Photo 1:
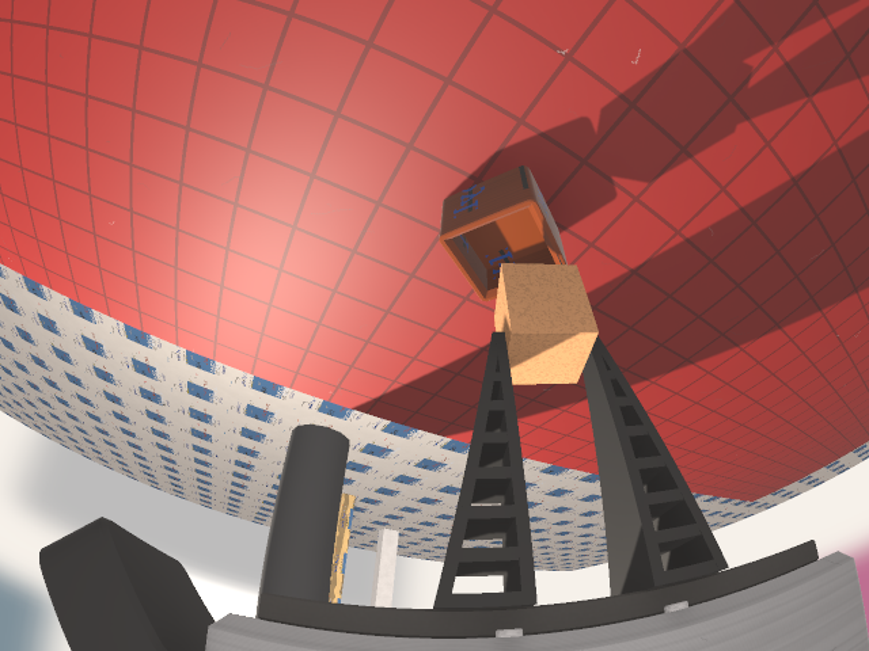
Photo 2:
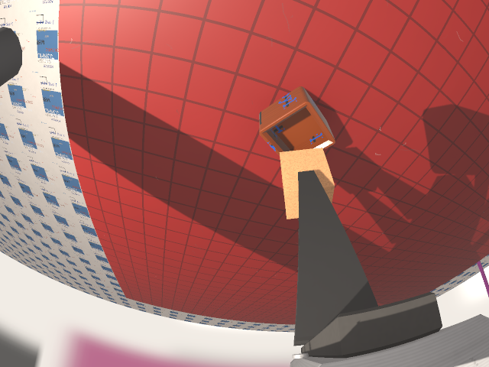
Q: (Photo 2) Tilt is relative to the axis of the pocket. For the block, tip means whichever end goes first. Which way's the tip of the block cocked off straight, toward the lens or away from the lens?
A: Toward
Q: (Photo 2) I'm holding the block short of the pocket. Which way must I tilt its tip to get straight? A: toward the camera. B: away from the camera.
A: B
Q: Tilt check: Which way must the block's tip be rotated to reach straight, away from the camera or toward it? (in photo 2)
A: The tip must be rotated 3° away from the camera.
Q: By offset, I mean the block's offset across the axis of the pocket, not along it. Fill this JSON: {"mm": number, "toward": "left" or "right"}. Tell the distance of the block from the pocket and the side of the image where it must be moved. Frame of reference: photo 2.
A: {"mm": 2, "toward": "right"}
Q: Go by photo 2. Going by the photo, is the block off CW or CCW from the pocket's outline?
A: It's off 30° CW.
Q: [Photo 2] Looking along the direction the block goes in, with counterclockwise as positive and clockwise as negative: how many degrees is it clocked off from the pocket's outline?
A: -30°
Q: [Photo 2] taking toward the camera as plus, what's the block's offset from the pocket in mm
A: -8 mm
